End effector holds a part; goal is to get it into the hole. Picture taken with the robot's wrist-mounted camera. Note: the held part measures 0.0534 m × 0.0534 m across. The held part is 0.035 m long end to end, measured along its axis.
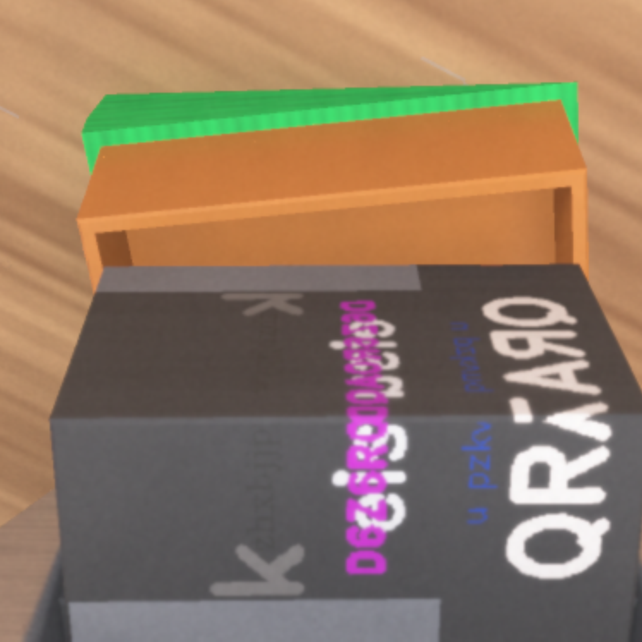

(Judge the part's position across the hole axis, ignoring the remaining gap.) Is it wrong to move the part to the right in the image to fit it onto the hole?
No
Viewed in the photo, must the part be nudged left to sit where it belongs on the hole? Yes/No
No
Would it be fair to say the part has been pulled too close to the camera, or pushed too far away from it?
pushed
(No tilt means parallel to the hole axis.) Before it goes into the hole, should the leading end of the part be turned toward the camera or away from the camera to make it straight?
toward
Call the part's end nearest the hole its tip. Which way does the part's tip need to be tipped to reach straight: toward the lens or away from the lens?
Toward the lens, by 8°.
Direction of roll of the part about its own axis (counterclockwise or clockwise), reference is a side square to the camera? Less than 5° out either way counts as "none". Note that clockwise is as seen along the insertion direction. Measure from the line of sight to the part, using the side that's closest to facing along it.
none
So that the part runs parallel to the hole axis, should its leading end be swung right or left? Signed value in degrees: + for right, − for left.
+1
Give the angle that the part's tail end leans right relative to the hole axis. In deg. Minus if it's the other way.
+1
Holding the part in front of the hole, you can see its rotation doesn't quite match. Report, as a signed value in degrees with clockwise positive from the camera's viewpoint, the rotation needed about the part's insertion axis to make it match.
-6 degrees
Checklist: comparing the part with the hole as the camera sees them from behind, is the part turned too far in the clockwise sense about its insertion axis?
Yes
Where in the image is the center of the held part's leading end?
[341, 468]
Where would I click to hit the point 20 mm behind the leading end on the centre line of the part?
[346, 568]
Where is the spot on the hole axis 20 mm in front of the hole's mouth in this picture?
[358, 509]
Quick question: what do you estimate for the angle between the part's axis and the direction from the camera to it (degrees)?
31
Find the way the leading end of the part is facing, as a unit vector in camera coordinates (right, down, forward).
[-0.01, -0.37, 0.93]
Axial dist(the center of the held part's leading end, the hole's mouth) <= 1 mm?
no
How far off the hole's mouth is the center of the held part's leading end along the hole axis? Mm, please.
10.1 mm
